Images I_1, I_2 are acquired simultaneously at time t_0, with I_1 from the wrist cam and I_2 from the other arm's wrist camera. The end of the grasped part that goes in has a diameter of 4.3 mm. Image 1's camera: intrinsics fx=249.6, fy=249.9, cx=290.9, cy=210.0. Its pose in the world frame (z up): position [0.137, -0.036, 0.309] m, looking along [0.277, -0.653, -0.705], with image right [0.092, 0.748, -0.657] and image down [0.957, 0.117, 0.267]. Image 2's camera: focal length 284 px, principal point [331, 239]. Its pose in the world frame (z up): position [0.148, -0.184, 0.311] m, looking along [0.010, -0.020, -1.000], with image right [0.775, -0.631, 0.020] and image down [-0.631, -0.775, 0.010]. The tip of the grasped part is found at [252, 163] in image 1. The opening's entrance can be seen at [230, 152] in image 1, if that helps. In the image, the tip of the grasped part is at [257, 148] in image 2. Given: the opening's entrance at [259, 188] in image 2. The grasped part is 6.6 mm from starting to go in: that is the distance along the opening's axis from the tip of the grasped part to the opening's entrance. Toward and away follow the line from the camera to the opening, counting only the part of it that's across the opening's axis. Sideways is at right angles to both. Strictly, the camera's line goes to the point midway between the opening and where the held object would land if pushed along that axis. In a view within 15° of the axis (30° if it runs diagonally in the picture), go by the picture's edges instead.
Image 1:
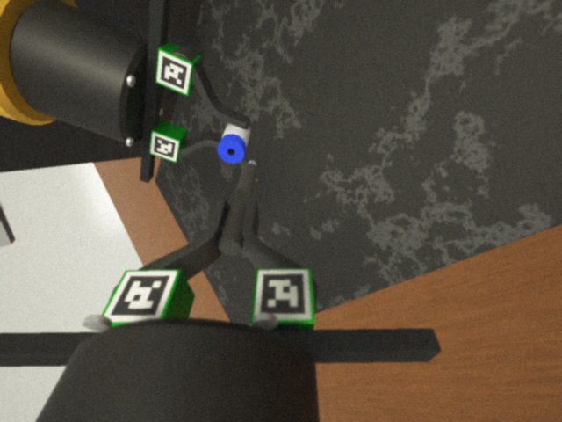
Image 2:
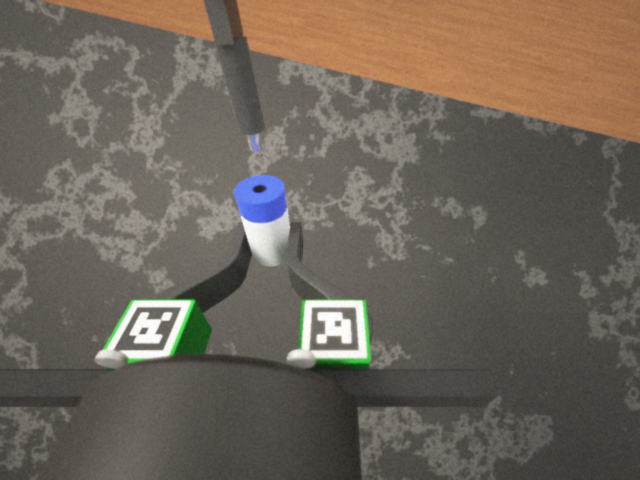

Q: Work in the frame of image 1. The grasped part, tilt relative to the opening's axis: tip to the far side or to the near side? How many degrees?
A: far side, 2.0°

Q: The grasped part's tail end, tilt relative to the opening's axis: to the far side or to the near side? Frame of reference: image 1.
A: near side

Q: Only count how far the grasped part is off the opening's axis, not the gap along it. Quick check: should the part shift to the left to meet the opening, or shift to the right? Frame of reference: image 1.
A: It should shift to the left.

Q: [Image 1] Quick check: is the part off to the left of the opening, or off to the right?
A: It's off to the right.

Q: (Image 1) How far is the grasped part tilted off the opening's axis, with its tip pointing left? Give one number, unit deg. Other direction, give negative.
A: -1.4
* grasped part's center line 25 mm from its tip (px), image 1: [245, 189]
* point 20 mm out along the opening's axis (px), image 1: [224, 171]
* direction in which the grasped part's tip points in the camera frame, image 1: [0.01, -0.64, 0.77]
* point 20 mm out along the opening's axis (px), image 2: [245, 125]
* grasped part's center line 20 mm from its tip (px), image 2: [240, 82]
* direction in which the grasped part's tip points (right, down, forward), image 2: [0.03, 0.69, 0.72]
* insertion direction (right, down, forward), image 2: [0.00, 0.71, 0.71]
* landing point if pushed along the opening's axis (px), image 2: [260, 167]
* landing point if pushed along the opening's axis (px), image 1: [253, 157]

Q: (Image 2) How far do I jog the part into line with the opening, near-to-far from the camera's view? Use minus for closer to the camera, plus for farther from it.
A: -12.9 mm

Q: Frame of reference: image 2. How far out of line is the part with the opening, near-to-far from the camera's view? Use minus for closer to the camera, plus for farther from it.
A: +12.9 mm
